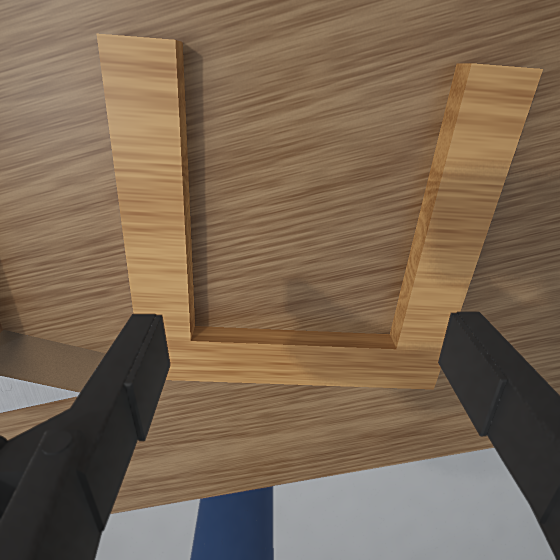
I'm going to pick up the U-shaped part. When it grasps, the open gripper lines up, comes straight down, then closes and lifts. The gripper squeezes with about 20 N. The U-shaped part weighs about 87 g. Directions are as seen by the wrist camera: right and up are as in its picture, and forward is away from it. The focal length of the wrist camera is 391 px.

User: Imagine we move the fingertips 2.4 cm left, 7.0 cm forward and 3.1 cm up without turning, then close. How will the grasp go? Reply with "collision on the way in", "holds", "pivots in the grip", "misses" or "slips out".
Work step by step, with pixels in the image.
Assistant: Open fingertips: [159, 249] and [330, 248]
Their height above the table: 0.4 cm
Way in: a finger hits the U-shaped part at [154, 275].
Answer: collision on the way in
